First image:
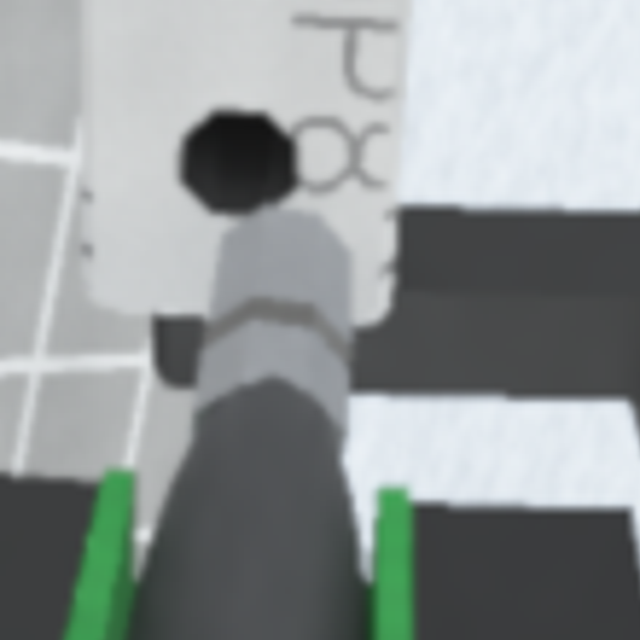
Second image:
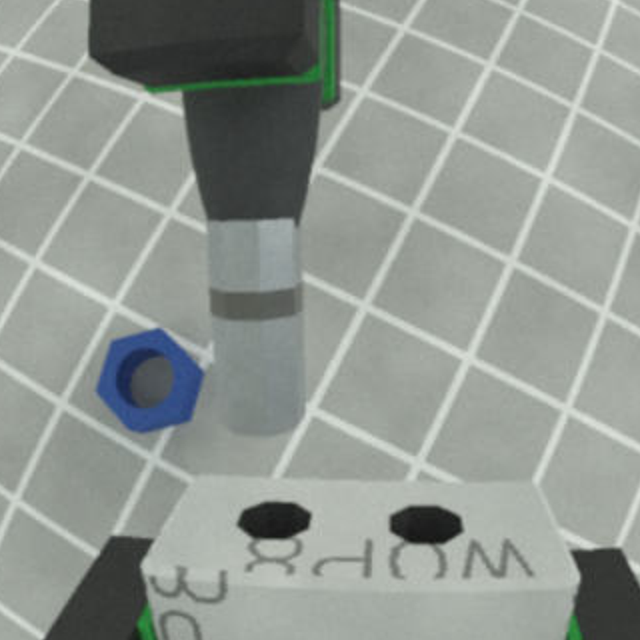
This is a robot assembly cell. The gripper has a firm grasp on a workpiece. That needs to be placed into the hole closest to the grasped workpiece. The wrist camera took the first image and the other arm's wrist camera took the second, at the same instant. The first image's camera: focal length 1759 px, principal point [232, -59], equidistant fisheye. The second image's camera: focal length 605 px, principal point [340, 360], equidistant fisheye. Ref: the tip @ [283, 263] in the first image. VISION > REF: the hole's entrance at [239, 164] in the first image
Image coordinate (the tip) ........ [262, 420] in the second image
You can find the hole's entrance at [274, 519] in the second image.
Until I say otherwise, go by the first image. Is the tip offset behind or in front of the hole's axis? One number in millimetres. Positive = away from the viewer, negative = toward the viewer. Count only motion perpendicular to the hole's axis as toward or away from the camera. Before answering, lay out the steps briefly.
The first image: tip at [283, 263], hole at [239, 164]
The second image: tip at [262, 420], hole at [274, 519]
Let g be the gap along the axis, d the offset away from the first image's camera, and s the offset to the right in the first image
s ≈ 4.1 mm
In the first image it looks 6.3 mm out along the axis: 0.45 g + 0.89 d - 0.03 s = 6.3
In the second image it looks 10.9 mm out along the axis: 0.85 g + 0.14 d - 0.51 s = 10.9
Solving: g = 15.4 mm, d = -0.6 mm
Final answer: -0.6
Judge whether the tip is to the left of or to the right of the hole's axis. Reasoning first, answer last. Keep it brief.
Tip at [283, 263], hole at [239, 164]
Gap along the axis ≈ 15.3 mm
Pushed straight in, it lands at [292, 164]
Its miss has a component of 53.4 px to the right
Scale that way ≈ 13.14 px/mm
Offset = 53.4 / 13.14 = 4.1 mm
Final answer: Right
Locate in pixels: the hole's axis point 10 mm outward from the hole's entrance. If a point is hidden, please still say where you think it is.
[229, 226]
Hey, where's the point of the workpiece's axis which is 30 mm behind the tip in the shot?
[257, 536]
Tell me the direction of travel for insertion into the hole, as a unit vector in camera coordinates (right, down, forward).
[0.07, -0.33, 0.94]
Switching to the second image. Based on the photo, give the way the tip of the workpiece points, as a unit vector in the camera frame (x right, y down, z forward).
[0.01, 0.96, 0.29]
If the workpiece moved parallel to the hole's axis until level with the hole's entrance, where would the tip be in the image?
[270, 537]
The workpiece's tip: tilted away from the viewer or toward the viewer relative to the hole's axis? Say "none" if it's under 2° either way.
none
